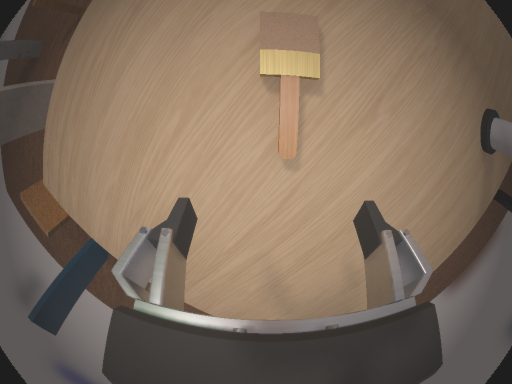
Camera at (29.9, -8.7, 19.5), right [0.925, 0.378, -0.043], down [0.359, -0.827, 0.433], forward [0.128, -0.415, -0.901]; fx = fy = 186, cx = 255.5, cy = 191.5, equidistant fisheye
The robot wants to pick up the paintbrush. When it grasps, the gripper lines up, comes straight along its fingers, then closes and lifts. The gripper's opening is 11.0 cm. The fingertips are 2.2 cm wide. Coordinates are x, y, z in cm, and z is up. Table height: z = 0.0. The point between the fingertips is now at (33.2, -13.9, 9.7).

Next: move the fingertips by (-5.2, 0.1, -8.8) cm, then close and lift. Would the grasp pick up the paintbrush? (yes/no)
no

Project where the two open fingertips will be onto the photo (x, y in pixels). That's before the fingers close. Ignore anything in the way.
(179, 149) and (281, 148)

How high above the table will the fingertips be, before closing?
0.9 cm

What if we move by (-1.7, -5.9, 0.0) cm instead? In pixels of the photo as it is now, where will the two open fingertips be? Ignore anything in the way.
(163, 255) and (296, 263)

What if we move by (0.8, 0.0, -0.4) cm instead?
(206, 210) and (363, 211)

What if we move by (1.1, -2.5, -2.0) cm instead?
(207, 225) and (340, 227)

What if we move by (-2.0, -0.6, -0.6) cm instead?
(170, 200) and (329, 203)
